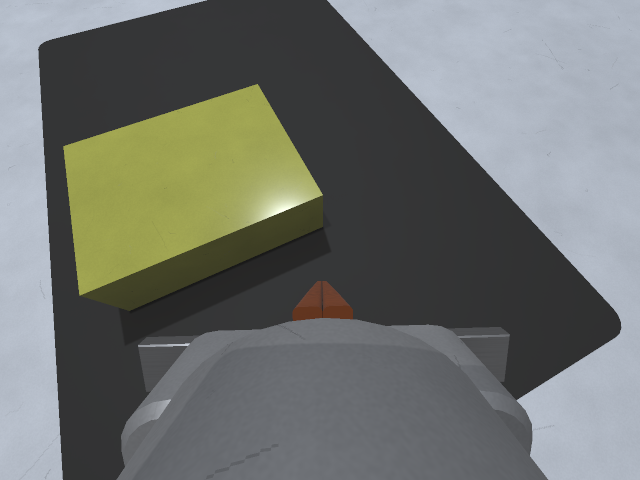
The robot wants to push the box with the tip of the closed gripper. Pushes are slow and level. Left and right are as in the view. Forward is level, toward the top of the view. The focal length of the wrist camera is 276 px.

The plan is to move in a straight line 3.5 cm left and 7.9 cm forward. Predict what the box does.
It slides, and turns counterclockwise by about 25° (seen from above).
